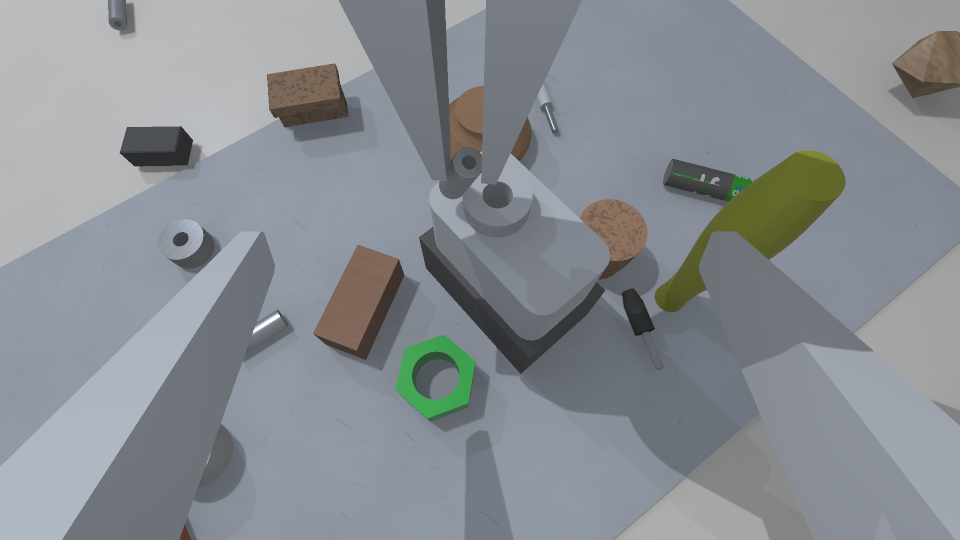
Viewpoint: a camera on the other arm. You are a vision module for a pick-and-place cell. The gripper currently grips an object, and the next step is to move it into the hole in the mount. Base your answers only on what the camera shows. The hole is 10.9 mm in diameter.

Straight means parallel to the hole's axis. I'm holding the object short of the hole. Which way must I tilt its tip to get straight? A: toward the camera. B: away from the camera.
A
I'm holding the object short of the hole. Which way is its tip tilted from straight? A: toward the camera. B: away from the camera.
B
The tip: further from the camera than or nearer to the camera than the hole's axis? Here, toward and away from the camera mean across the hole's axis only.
further
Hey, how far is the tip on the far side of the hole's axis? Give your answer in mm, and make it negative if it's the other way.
+1.6
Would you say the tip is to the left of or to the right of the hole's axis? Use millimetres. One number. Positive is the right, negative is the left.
-15.9
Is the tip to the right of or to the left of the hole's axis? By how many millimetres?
left, 15.9 mm
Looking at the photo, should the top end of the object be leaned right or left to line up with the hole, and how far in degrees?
Left, 13.0°
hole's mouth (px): (497, 194)
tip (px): (452, 185)
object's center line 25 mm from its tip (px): (467, 164)
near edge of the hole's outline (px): (497, 208)
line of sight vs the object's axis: 18.6°
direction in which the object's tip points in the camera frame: [-0.21, 0.10, 0.97]
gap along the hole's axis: 3.0 mm
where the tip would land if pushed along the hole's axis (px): (452, 190)
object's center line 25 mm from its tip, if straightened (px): (449, 142)
